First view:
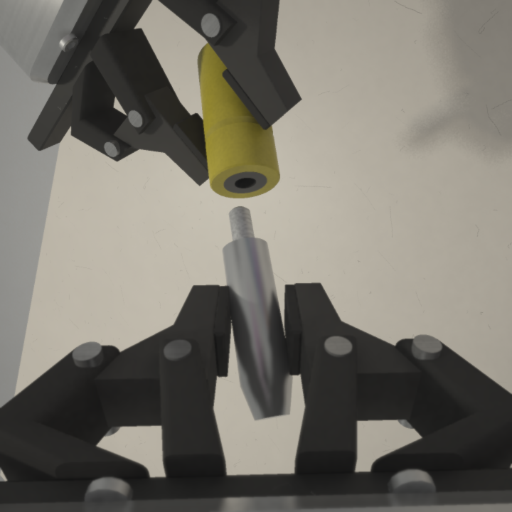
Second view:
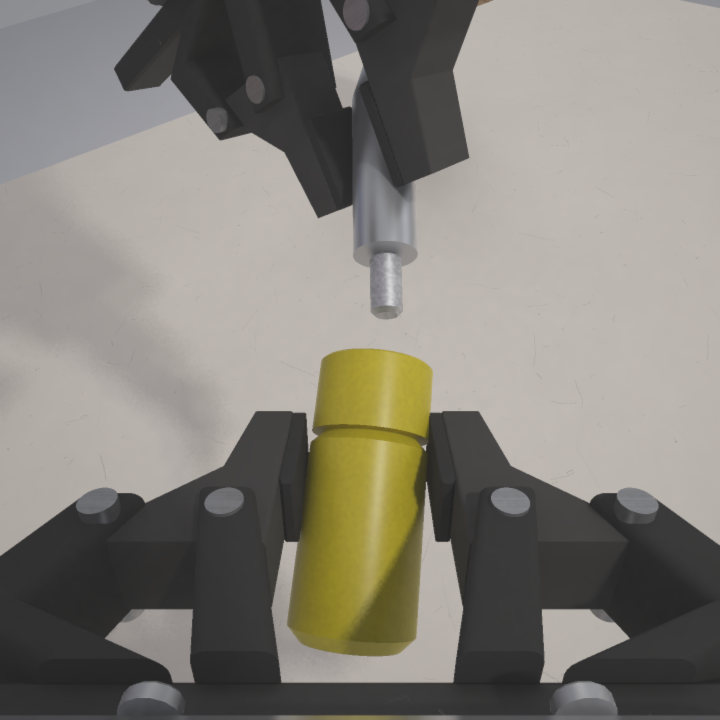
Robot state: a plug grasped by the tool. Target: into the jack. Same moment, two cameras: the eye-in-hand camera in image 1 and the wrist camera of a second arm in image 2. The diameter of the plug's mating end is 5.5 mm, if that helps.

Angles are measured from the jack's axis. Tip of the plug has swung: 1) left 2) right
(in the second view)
2

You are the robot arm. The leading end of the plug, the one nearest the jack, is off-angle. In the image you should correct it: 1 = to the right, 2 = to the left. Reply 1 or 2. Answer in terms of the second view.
2

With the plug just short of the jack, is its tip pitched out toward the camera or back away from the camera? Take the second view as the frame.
Back away from the camera

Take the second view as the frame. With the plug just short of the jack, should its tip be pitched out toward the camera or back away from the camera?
Out toward the camera

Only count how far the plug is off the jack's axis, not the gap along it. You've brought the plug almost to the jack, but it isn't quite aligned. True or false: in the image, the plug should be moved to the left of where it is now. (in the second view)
True

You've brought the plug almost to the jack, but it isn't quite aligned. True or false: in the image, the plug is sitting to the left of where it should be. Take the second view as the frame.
False

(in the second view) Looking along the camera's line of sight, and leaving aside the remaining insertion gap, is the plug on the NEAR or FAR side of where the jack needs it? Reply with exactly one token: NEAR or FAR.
NEAR
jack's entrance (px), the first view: (245, 183)
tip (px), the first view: (239, 210)
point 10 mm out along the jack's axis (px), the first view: (250, 217)
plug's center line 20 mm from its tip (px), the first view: (250, 282)
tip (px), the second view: (386, 315)
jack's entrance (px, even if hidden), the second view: (376, 366)
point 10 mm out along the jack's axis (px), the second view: (382, 312)
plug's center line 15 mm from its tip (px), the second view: (384, 234)
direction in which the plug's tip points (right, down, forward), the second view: [0.01, 0.97, -0.25]
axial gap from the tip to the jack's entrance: 8.3 mm
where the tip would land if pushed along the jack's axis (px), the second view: (382, 362)
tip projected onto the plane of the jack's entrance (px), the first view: (235, 181)
